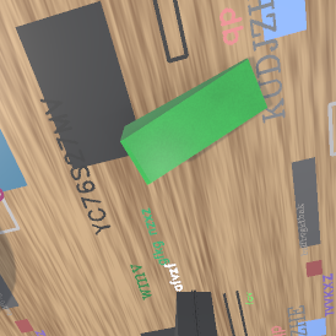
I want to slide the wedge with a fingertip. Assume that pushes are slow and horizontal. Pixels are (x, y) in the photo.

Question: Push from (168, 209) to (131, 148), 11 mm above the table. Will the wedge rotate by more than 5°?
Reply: Yes.
